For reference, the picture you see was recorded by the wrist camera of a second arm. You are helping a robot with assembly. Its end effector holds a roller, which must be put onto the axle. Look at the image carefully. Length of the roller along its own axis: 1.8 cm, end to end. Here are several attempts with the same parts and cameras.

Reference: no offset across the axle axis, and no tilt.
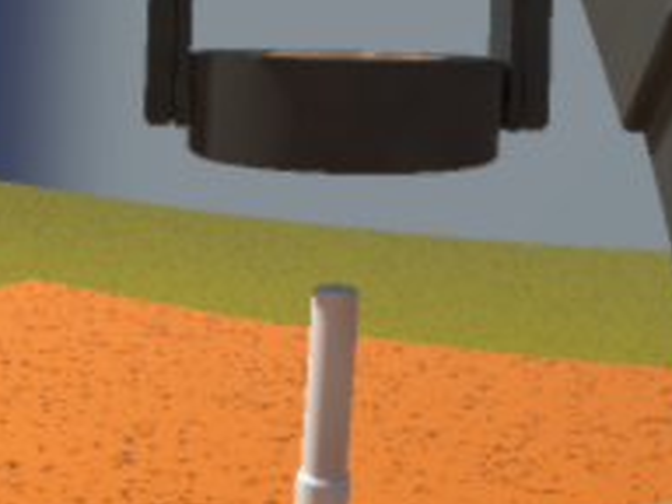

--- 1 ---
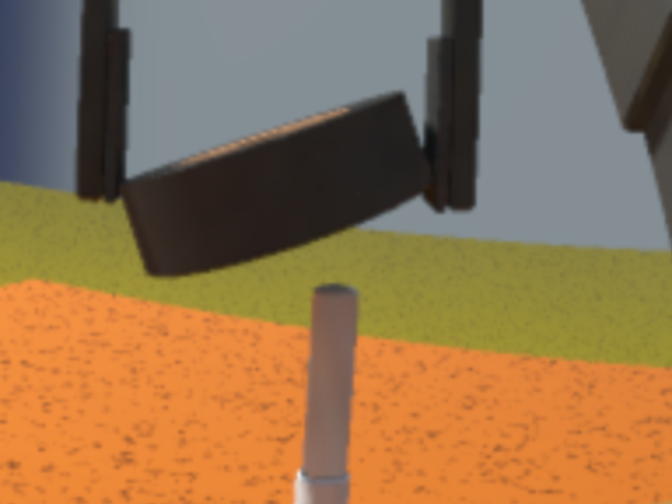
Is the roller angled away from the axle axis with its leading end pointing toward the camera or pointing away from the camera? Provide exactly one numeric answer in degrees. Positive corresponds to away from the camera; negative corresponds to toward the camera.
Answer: -2
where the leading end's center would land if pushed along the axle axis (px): (287, 279)

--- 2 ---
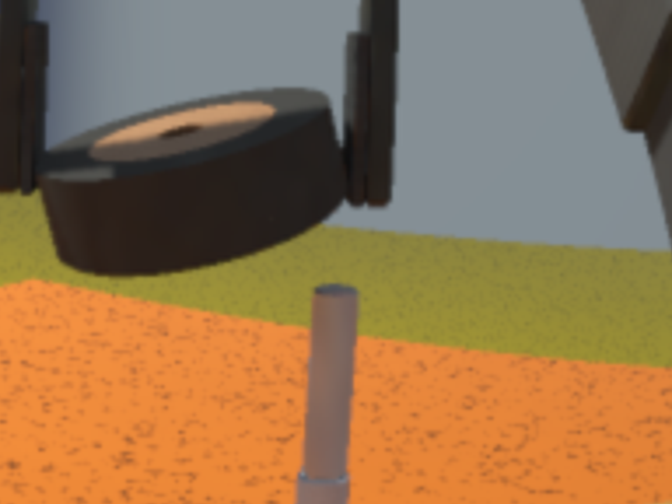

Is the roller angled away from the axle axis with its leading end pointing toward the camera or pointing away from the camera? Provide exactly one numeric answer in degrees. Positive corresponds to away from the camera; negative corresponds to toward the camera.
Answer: 8
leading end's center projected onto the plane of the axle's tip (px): (200, 274)

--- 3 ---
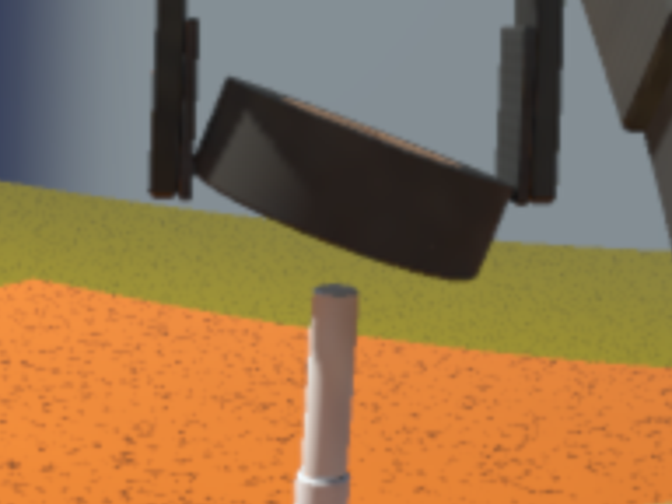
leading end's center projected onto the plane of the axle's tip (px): (329, 288)

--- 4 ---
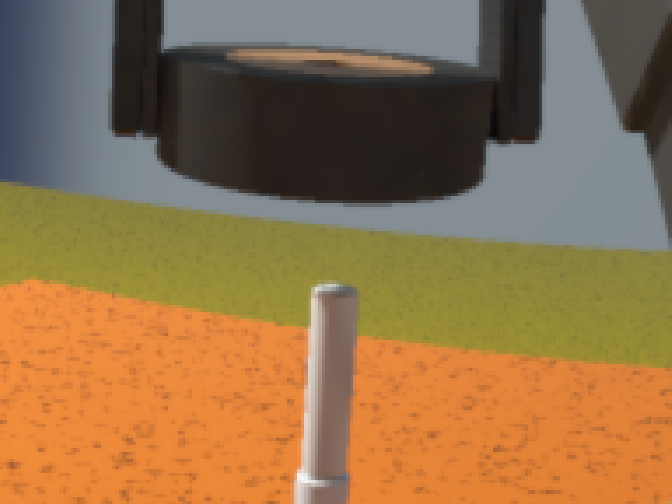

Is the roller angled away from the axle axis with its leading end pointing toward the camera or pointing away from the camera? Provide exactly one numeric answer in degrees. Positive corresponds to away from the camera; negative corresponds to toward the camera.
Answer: 4
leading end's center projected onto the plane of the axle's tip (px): (313, 302)

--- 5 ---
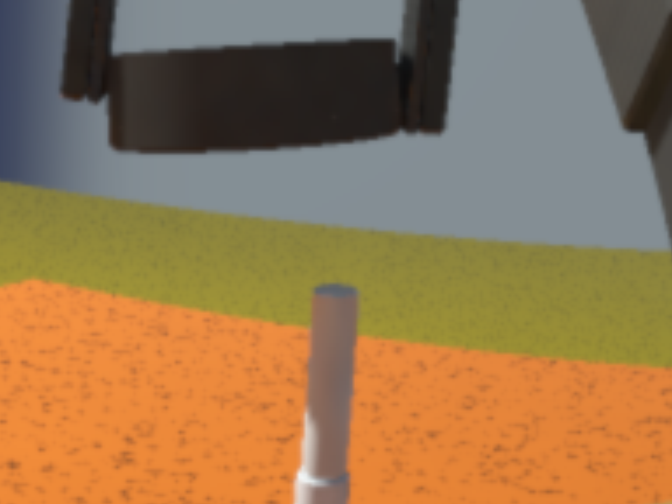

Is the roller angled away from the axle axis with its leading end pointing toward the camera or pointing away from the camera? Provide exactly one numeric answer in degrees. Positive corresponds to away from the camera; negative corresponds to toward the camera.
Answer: -3
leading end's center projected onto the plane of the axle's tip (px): (249, 269)

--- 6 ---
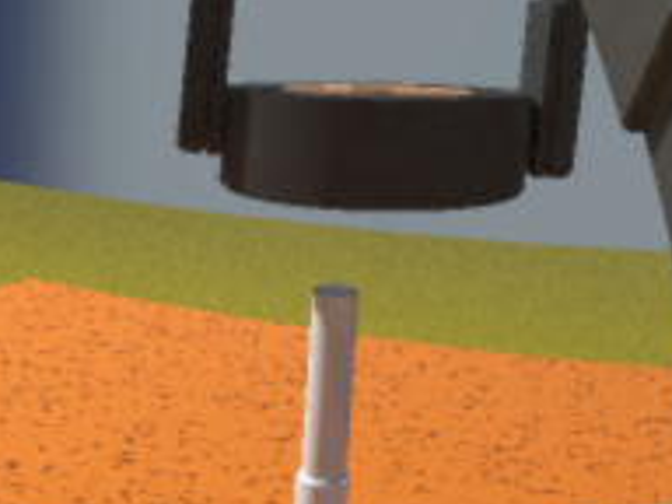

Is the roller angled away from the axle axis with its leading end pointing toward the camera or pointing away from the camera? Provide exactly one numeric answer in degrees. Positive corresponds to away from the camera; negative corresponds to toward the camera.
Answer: 0
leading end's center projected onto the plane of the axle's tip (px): (366, 285)

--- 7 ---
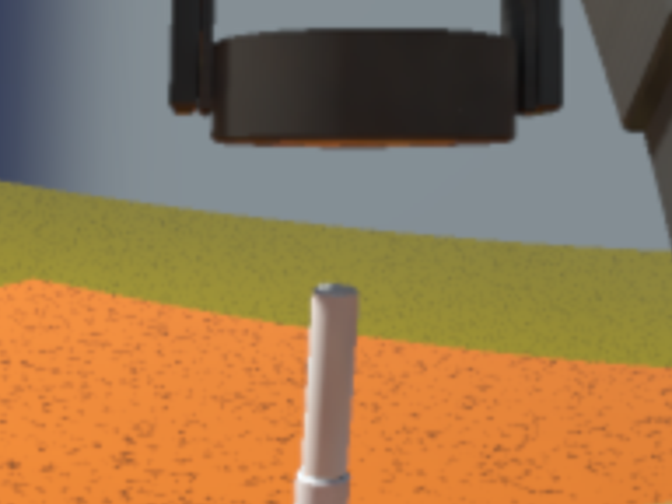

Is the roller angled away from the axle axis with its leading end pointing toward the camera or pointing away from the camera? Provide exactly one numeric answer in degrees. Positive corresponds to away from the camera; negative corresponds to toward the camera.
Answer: -8
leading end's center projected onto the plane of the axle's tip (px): (356, 284)
